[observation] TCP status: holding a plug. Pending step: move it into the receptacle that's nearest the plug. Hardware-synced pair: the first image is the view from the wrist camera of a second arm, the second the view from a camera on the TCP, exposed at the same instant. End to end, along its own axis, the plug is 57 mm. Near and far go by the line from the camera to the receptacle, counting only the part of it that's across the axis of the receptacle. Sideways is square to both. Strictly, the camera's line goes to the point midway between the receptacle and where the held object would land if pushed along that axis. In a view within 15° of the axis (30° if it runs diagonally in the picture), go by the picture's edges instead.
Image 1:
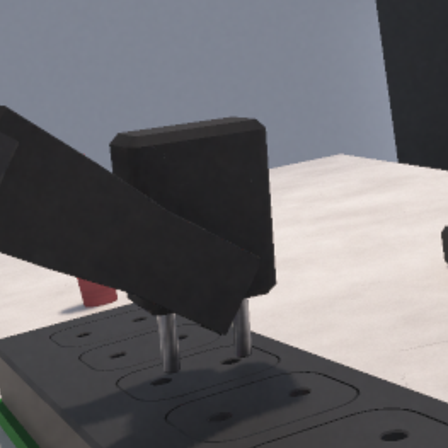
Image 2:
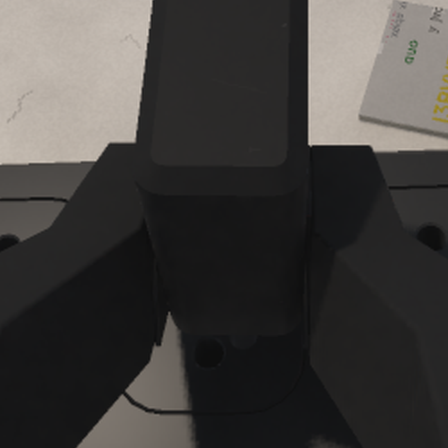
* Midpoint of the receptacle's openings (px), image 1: (196, 371)
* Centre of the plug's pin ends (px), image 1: (208, 363)
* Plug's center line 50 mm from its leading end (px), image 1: (189, 156)
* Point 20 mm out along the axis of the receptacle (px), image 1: (181, 293)
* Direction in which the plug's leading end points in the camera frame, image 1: [0.11, 0.95, 0.29]
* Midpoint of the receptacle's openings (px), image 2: (211, 296)
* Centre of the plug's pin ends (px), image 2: (245, 281)
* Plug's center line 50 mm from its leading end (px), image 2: (228, 91)
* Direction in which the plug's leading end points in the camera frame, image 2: [0.00, 0.53, 0.85]
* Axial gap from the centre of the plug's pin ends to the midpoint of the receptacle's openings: 3 mm
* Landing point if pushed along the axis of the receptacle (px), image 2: (247, 288)
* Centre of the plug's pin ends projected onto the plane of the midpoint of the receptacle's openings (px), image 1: (210, 374)
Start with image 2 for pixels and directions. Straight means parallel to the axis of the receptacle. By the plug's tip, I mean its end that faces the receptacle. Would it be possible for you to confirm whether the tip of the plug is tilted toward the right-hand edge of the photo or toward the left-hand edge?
It is tilted toward the left-hand edge.
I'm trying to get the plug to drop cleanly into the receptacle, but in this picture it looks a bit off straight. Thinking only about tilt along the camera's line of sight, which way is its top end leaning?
Away from the camera
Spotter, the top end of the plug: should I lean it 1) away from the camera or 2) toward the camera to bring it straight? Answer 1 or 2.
2
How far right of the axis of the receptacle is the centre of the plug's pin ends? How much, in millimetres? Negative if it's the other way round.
6
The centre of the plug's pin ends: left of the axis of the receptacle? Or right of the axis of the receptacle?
Right
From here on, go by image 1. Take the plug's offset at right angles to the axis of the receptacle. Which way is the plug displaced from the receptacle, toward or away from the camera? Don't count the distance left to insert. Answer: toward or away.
toward
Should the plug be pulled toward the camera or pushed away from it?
pushed
